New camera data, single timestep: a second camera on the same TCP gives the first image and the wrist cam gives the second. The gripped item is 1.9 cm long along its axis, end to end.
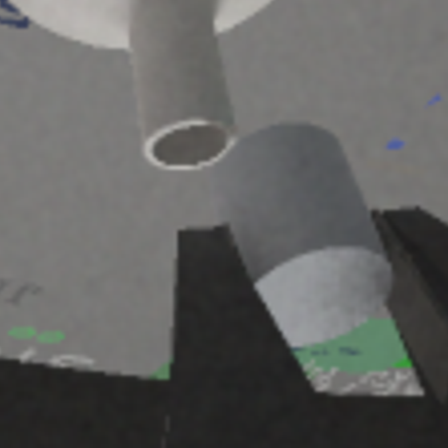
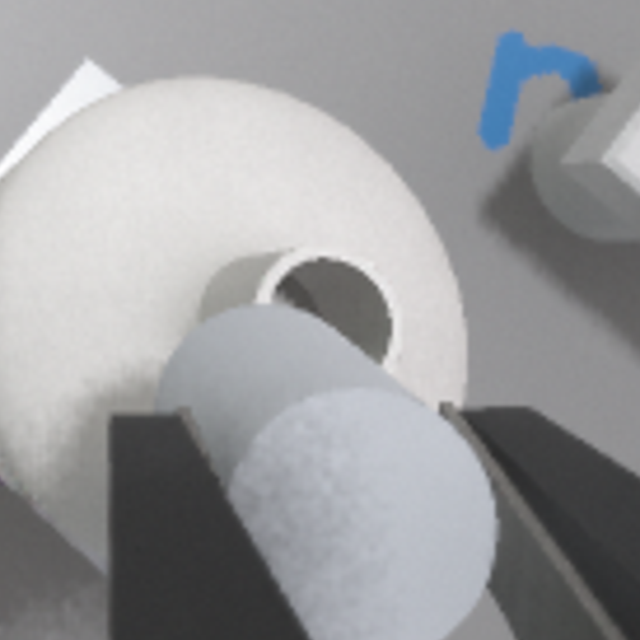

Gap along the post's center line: 8.2 mm
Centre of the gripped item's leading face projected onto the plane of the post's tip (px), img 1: (264, 113)

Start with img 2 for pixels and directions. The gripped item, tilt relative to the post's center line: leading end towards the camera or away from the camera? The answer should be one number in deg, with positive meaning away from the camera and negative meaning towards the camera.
-1.7

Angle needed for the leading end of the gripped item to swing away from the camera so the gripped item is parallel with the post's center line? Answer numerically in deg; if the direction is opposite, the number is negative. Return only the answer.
1.7
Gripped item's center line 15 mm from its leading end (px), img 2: (339, 501)

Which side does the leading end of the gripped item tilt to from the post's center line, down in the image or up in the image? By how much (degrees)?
Up, 15.7 degrees

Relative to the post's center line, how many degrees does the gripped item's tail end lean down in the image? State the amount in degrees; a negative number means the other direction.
15.7
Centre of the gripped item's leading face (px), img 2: (264, 415)
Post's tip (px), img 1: (190, 146)

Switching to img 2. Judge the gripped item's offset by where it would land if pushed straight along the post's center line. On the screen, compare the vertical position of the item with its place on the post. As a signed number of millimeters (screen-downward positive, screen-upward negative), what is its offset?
+7.0 mm

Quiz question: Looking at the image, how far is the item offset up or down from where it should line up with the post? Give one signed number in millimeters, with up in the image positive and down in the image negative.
-7.0 mm
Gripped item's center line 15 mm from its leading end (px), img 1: (309, 273)

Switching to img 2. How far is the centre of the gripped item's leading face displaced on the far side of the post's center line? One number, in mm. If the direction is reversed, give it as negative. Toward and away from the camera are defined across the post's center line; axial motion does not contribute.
-7.4

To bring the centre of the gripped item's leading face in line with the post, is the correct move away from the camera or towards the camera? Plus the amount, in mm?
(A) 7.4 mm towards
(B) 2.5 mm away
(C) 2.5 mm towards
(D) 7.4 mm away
D
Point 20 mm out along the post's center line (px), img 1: (213, 296)
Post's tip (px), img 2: (330, 321)
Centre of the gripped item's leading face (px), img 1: (277, 173)
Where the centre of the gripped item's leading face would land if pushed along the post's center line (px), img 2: (234, 409)
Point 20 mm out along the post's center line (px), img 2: (428, 319)
